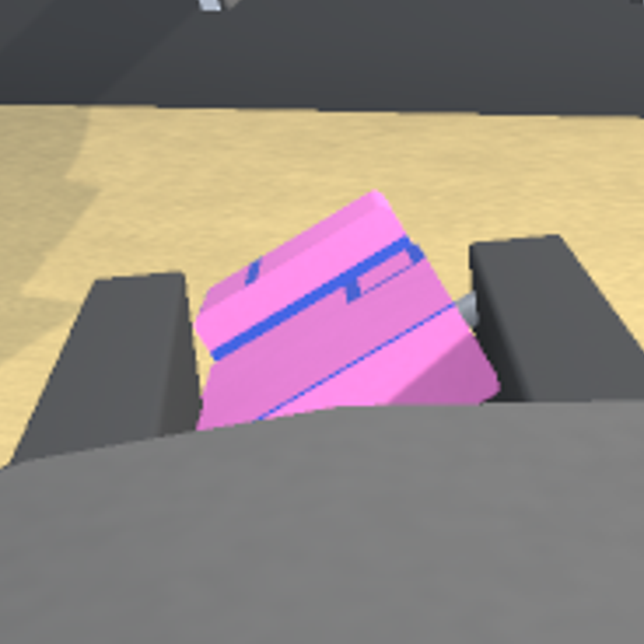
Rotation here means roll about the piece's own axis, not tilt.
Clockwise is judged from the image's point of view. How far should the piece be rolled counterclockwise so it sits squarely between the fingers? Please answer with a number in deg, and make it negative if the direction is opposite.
-26
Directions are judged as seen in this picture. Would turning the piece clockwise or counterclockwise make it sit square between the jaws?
Clockwise
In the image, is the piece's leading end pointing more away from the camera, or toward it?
Away
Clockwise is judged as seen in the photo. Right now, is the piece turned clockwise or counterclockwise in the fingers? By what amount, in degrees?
Counterclockwise, 26°
